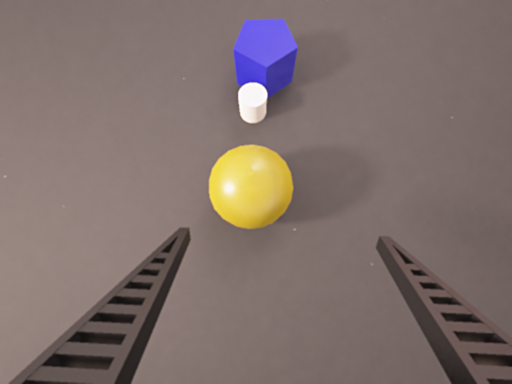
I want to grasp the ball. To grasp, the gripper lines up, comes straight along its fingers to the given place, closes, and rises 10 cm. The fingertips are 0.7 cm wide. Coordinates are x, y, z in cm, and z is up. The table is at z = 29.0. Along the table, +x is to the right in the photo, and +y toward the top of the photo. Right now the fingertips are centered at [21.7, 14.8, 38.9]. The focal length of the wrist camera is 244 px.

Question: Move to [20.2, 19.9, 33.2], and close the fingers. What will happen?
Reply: It's held firmly, and lifts cleanly.
